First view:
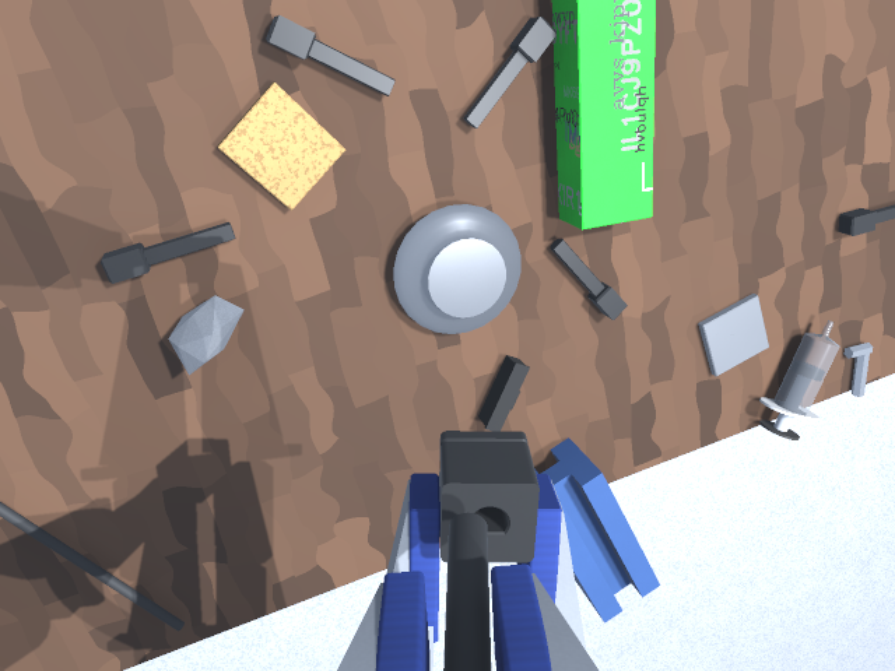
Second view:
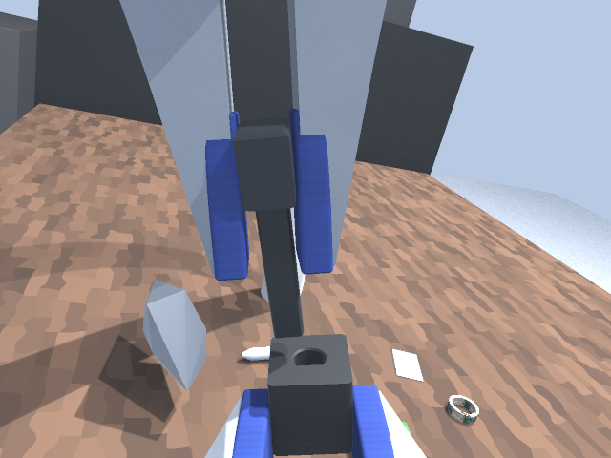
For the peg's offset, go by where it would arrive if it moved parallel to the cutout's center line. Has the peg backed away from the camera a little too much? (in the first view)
No
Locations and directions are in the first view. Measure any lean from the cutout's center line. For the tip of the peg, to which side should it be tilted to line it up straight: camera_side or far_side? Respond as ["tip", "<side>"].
["tip", "far_side"]
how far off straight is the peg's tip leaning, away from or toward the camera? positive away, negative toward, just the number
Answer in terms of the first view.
-6.3°
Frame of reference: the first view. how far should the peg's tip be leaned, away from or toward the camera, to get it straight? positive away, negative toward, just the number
+6.3°
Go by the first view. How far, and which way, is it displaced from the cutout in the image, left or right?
4.6 mm left
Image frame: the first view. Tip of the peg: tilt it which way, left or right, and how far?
4.0° to the left
